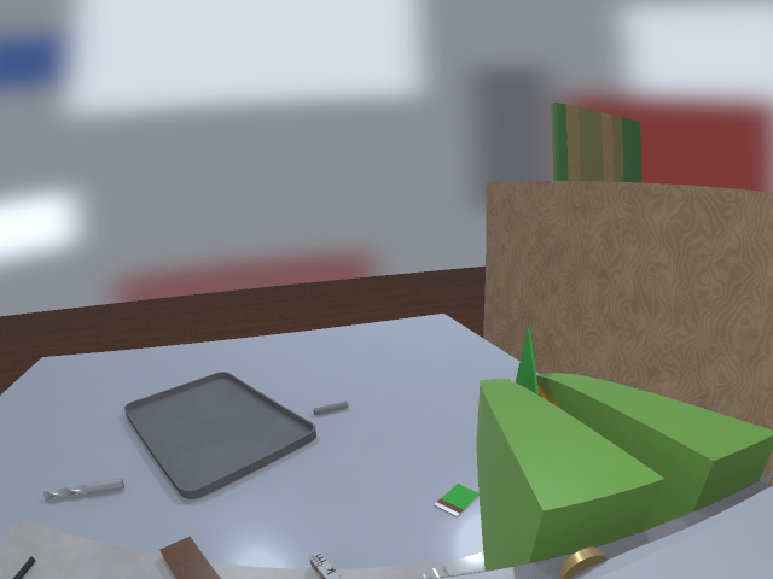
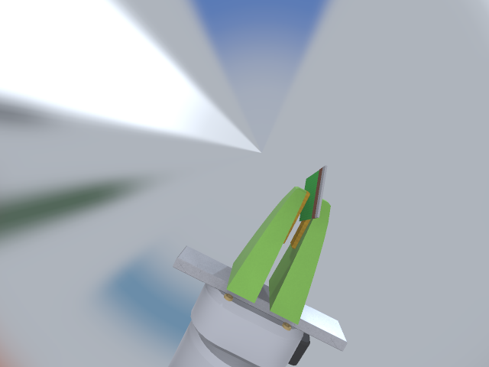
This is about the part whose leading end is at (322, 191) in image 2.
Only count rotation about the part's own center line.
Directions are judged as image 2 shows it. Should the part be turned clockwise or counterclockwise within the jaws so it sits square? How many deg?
15° clockwise

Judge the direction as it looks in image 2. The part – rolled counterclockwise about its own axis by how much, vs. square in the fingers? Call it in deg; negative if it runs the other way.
+15

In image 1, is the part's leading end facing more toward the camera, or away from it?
Away

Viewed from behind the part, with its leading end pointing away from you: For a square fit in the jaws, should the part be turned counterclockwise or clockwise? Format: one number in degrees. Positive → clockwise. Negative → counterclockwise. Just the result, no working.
-15

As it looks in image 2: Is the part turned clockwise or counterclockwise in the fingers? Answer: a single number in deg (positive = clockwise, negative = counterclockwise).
-15

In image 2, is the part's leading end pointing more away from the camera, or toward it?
Toward
